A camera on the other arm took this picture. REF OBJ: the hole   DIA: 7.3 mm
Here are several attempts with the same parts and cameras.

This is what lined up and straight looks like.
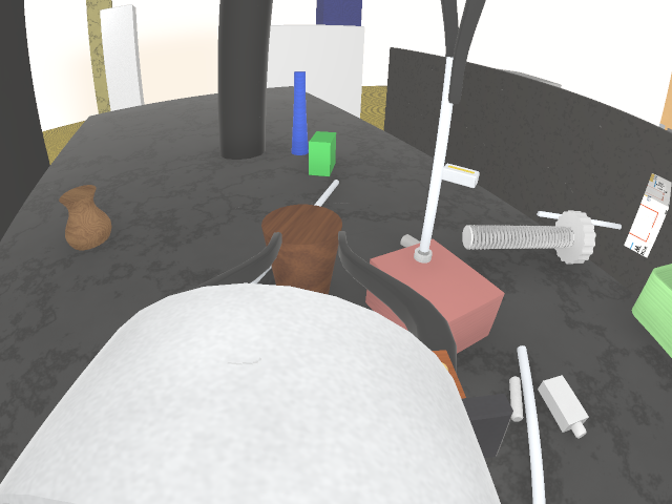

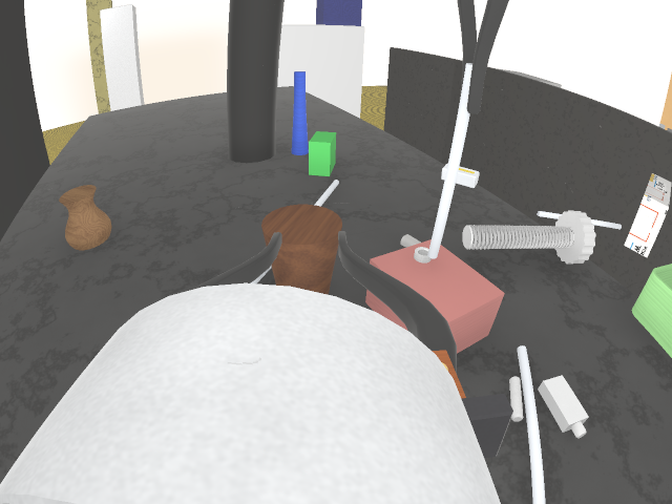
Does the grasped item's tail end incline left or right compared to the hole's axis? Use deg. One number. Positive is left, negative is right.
-2
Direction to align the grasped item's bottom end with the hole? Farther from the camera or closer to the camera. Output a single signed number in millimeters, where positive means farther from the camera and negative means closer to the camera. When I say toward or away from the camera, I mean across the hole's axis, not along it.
+4.1
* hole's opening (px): (423, 251)
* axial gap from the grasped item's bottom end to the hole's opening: 1.2 mm

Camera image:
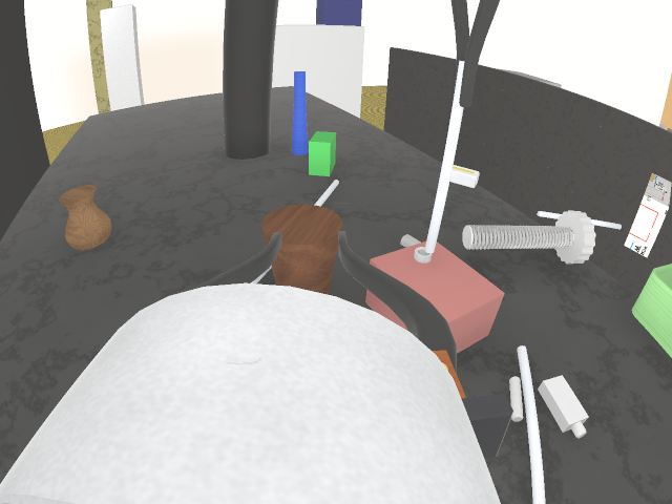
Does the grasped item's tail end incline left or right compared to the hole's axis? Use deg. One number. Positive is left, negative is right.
-2
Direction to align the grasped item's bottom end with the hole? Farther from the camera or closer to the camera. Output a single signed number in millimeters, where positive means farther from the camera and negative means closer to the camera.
-1.9
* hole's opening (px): (423, 251)
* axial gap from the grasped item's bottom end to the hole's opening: 0.5 mm

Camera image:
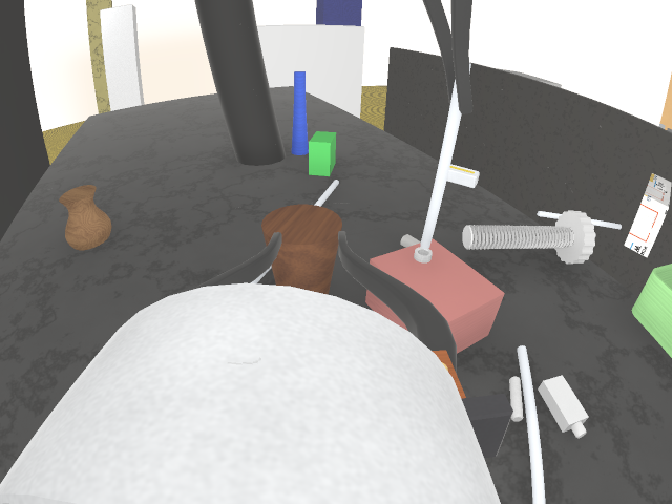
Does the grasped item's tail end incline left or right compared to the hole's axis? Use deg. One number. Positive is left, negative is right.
-3
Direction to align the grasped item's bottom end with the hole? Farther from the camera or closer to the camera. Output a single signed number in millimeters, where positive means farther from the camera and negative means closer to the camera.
+0.2
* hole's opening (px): (423, 251)
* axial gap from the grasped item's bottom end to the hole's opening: 4.8 mm

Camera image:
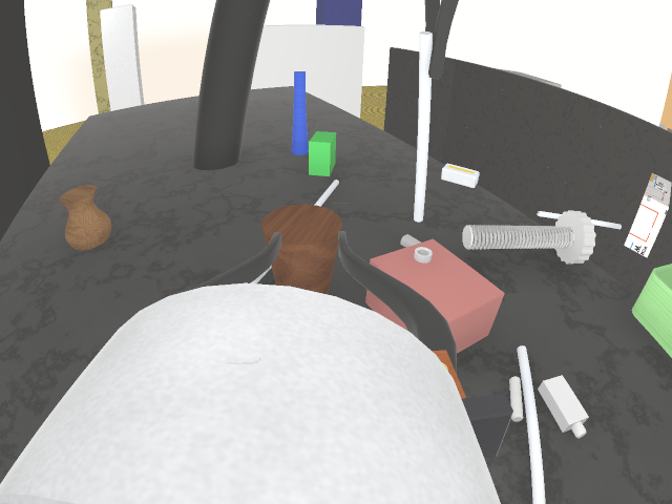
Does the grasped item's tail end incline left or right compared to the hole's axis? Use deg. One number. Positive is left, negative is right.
+3
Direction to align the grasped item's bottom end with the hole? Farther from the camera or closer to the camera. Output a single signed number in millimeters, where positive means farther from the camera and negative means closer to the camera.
-11.0
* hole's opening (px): (423, 251)
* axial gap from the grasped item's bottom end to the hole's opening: 17.0 mm

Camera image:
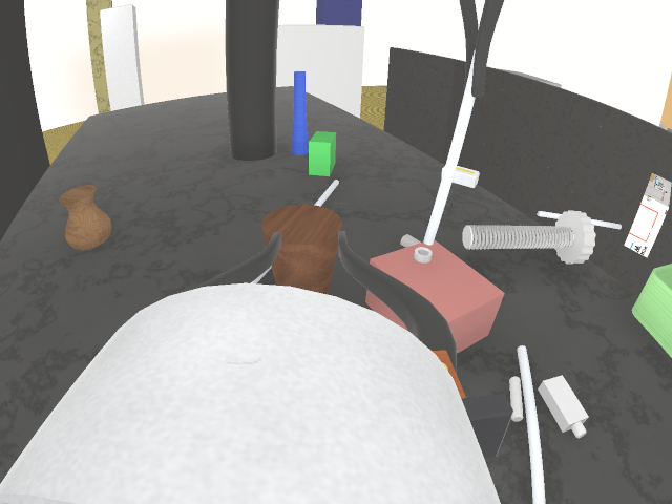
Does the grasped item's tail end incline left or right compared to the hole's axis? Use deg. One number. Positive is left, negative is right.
-6
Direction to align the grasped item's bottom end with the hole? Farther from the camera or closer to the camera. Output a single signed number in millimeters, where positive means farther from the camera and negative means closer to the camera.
+0.7
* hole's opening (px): (423, 251)
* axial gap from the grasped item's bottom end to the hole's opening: 8.0 mm
